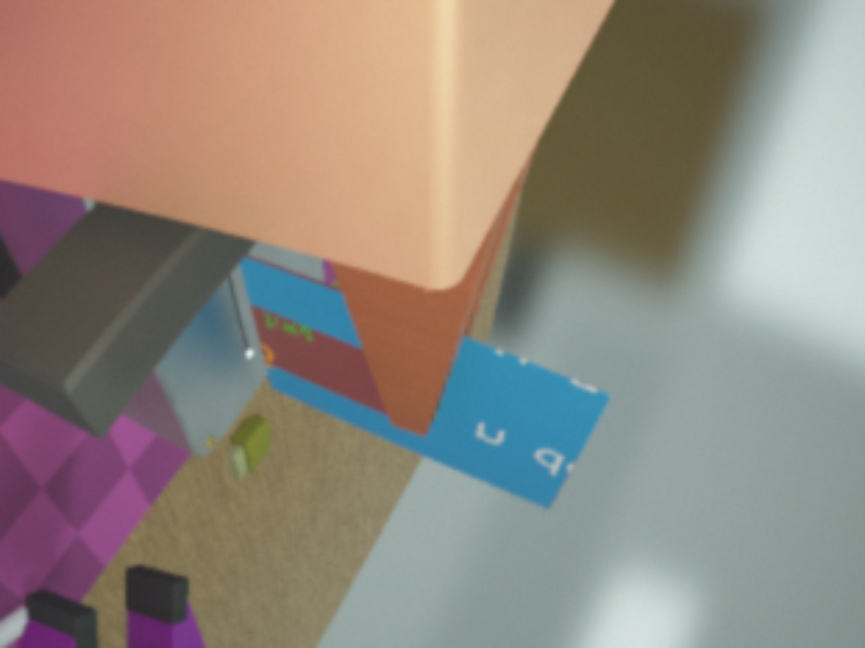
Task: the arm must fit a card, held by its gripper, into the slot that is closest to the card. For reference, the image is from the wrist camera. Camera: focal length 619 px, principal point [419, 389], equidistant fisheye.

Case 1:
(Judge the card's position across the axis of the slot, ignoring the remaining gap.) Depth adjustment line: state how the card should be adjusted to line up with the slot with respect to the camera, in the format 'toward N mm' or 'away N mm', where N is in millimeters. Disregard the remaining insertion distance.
toward 12 mm
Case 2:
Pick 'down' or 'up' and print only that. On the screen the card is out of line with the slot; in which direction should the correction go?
up
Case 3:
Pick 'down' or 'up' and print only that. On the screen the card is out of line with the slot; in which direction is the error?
down
